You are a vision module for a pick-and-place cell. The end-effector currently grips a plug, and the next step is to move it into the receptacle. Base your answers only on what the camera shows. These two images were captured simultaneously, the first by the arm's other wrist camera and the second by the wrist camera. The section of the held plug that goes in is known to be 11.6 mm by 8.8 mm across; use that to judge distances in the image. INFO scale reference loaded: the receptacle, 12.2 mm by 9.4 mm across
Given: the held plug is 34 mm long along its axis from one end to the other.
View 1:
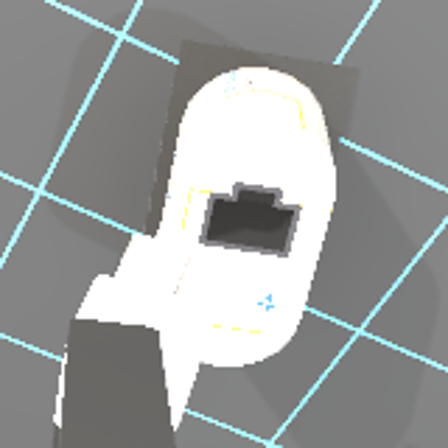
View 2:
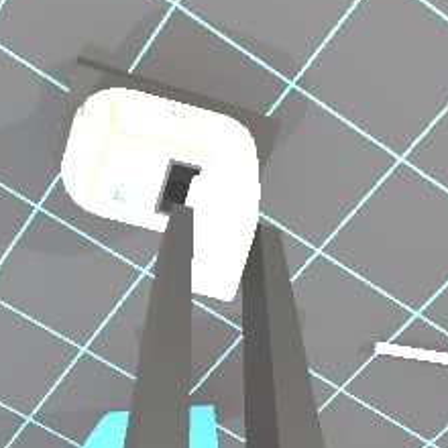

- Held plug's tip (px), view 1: (172, 263)
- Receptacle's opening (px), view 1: (249, 225)
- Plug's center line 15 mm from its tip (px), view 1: (148, 322)
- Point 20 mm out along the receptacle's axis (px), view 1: (255, 294)
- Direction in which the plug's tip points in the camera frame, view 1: [0.25, -0.59, 0.77]
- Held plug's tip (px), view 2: (211, 194)
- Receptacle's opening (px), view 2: (181, 190)
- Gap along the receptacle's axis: 20 mm
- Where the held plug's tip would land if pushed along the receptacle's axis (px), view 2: (211, 145)
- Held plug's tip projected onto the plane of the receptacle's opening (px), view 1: (172, 193)
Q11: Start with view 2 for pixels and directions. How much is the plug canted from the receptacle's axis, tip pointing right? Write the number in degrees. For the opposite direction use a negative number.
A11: 0
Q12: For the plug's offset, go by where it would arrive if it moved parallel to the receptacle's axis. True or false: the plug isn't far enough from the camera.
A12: True
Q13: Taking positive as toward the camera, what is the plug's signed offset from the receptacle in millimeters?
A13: +11 mm
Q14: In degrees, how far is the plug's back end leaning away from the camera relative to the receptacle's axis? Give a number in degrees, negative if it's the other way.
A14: -12
